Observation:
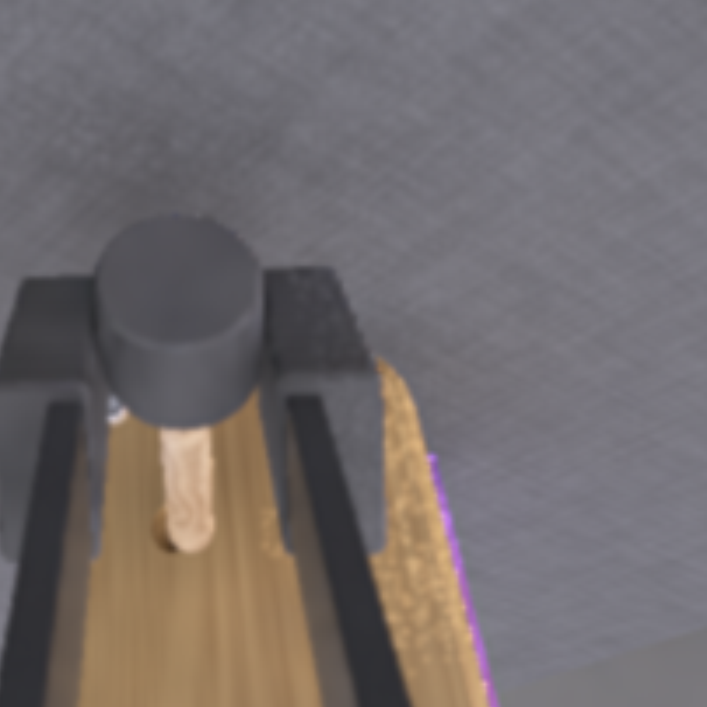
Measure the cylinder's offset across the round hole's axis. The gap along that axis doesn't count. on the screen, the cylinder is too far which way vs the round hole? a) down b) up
a
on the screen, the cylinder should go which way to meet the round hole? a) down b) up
b
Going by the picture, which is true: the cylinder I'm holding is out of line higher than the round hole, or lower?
lower
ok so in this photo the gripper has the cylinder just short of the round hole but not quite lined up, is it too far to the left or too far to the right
too far to the right
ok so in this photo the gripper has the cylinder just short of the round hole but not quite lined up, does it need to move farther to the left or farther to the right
farther to the left
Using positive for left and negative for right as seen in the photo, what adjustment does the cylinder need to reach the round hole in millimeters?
+3.2 mm
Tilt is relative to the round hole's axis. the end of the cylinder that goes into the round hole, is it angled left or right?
left
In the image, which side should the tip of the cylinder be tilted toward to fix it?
Right
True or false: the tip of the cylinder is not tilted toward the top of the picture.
True
